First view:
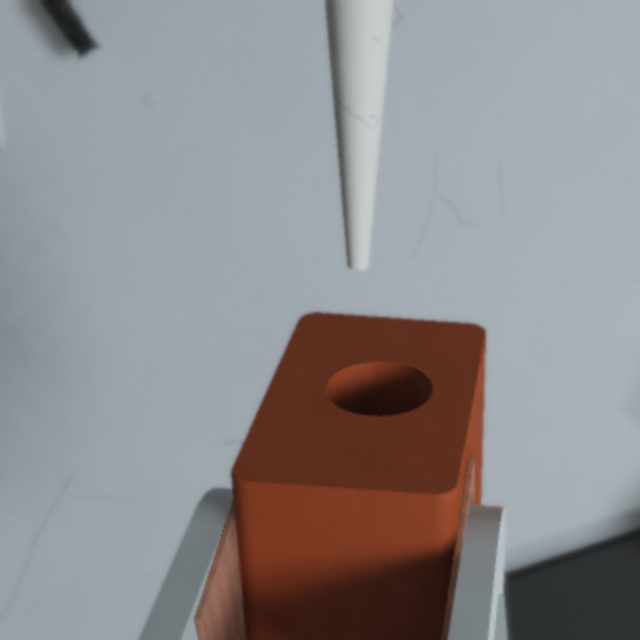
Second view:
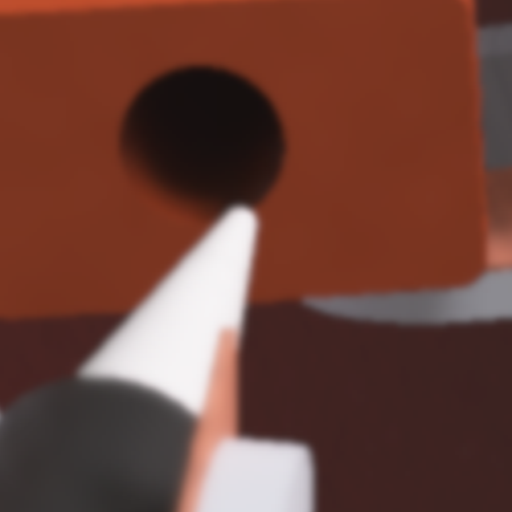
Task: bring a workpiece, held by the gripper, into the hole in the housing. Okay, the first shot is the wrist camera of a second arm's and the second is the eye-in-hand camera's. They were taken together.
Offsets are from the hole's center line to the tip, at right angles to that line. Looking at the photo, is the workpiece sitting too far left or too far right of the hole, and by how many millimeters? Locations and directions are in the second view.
Too far right, 3.3 mm
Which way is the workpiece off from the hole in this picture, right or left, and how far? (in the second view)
Right, 3.3 mm
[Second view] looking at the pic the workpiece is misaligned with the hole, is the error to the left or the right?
to the right
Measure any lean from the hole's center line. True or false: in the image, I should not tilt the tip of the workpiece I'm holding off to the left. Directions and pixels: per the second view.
False
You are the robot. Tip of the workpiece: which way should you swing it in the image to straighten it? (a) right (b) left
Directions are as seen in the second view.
b
